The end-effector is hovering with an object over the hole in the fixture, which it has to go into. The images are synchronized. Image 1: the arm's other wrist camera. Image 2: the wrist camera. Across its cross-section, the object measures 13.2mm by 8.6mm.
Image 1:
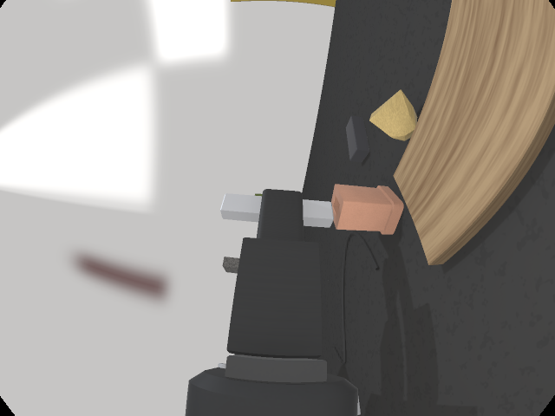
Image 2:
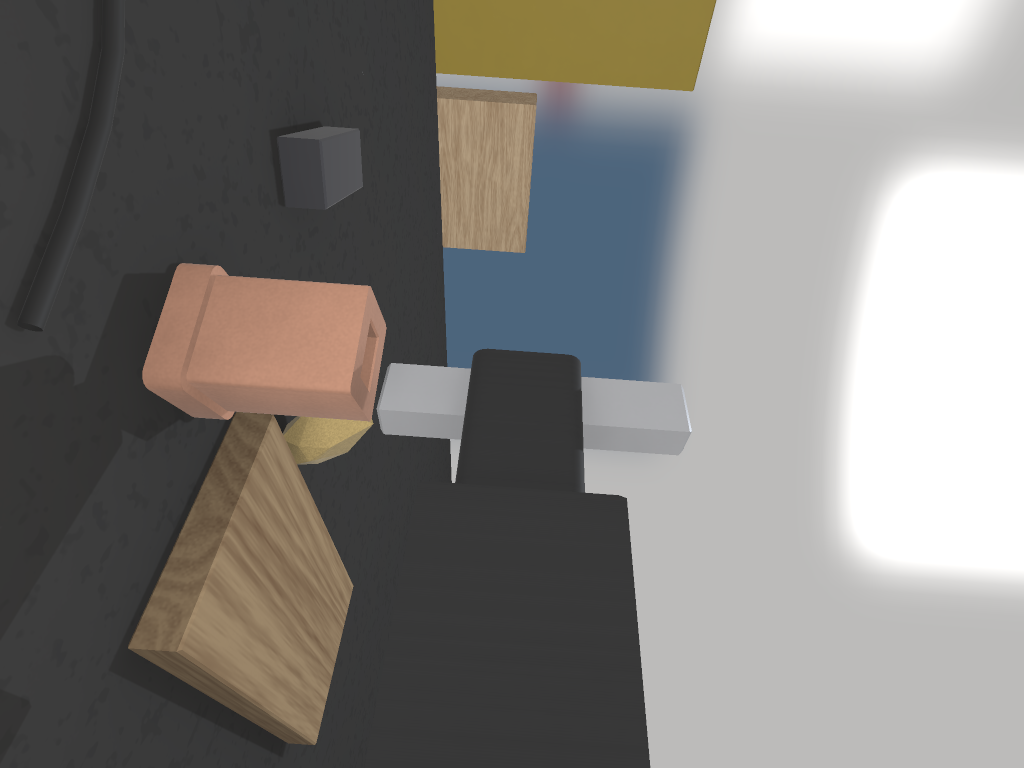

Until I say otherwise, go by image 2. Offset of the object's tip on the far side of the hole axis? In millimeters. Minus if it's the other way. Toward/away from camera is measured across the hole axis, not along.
-4.4

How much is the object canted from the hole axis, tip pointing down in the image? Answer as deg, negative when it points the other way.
0

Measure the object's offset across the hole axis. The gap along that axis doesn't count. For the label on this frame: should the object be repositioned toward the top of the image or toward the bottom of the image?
Top

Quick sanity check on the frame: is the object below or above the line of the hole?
Below

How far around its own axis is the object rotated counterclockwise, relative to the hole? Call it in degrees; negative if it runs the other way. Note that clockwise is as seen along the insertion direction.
-20
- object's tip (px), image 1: [331, 214]
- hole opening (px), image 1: [335, 205]
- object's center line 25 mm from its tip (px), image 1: [290, 211]
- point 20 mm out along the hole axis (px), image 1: [305, 203]
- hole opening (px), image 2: [370, 355]
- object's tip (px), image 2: [384, 397]
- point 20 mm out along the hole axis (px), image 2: [458, 362]
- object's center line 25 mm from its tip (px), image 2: [498, 406]
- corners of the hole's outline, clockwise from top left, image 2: [370, 320], [378, 337], [369, 390], [361, 375]
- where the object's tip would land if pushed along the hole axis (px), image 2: [362, 396]
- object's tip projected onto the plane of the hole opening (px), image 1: [338, 215]

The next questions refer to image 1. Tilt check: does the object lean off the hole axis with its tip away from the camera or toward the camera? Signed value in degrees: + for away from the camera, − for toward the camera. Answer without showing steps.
0

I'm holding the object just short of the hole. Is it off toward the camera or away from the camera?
It's off toward the camera.
